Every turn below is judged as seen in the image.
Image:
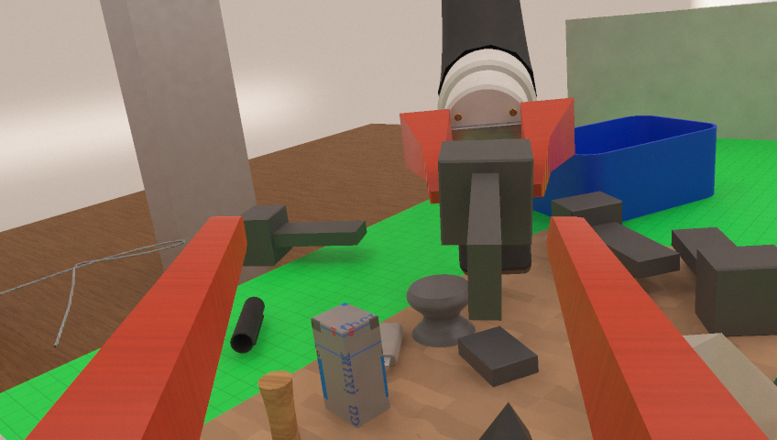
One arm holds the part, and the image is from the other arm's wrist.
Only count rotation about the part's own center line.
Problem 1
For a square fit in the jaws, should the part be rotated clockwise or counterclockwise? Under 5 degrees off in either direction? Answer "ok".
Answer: ok
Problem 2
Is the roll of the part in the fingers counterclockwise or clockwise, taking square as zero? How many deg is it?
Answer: clockwise, 3.3 degrees
